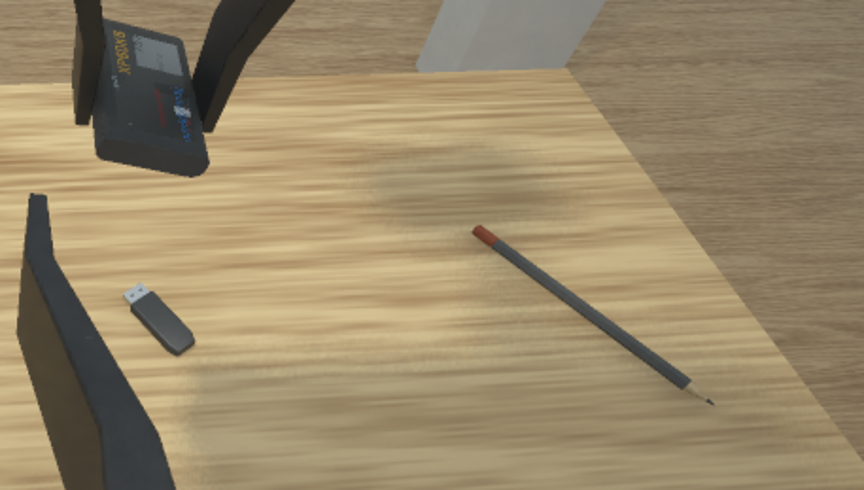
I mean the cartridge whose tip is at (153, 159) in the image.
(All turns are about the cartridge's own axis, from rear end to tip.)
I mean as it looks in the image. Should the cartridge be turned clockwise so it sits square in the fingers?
no
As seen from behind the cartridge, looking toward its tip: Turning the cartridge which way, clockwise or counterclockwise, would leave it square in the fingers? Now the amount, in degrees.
clockwise, 12 deg
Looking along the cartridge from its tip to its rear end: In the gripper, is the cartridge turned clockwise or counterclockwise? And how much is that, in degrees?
clockwise, 12 deg
